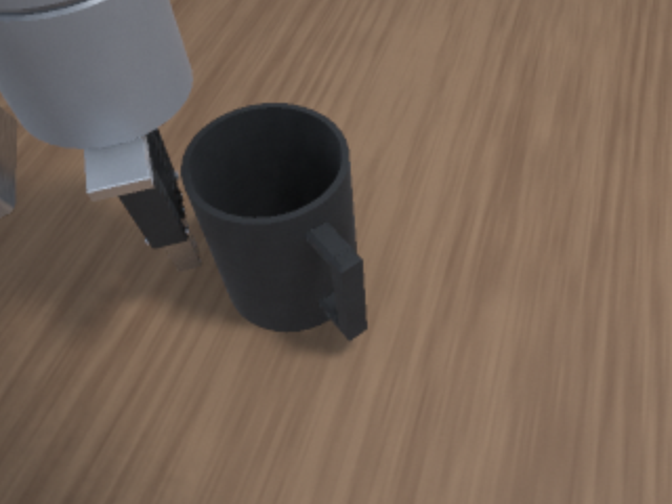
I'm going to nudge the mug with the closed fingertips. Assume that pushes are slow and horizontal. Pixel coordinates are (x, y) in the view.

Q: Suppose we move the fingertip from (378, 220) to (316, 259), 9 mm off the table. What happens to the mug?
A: It slides along with almost no turn.
